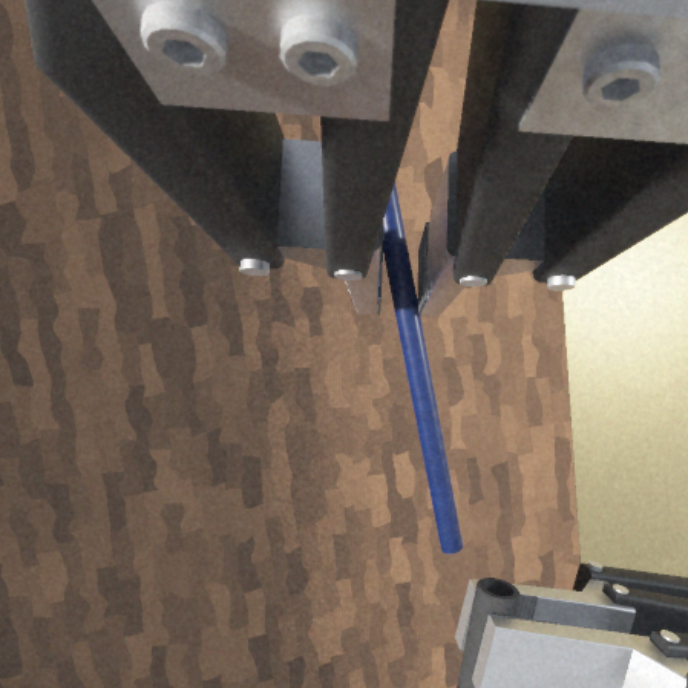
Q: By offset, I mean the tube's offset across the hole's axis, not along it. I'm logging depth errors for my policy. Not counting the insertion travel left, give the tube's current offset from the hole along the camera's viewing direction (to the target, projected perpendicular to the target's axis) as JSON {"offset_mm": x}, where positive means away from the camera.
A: {"offset_mm": 5}
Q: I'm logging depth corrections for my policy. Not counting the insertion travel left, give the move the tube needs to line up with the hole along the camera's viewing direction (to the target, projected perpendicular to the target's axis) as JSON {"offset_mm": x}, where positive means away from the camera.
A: {"offset_mm": -5}
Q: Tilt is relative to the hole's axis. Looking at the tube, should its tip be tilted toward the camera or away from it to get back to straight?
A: toward
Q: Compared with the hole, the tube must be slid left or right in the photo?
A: Right
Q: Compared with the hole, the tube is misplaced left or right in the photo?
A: Left
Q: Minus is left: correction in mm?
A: 14 mm
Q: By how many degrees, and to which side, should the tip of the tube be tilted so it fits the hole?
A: 18.9° to the left
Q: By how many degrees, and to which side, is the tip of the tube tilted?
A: 18.9° to the right
